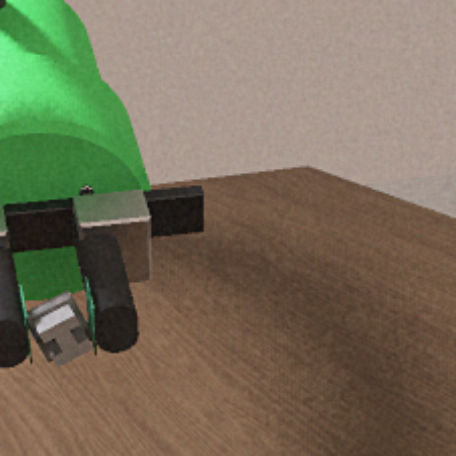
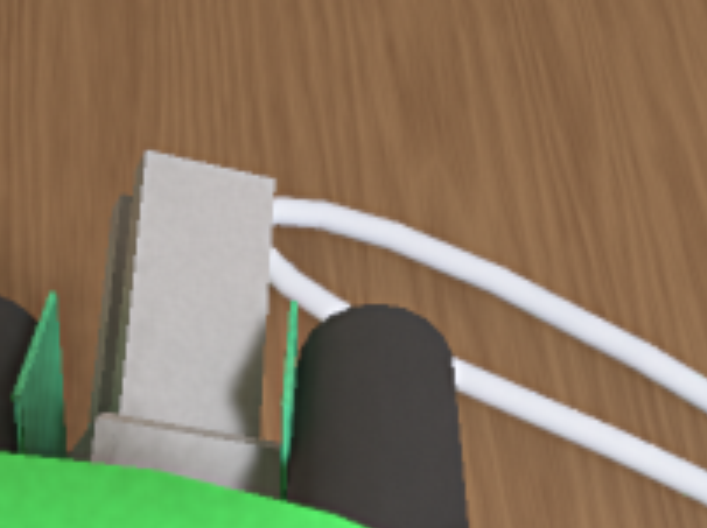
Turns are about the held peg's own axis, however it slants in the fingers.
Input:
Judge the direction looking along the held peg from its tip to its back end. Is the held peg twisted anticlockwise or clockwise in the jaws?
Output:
Anticlockwise
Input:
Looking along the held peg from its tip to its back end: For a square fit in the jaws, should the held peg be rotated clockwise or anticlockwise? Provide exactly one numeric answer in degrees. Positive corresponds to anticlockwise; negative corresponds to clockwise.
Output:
-21.1
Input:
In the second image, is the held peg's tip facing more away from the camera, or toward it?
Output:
Away
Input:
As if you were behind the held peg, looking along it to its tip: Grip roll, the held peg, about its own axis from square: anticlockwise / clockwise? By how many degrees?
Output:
21.1° clockwise
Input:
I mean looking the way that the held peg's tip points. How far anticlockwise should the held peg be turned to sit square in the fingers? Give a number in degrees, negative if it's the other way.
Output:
21.1
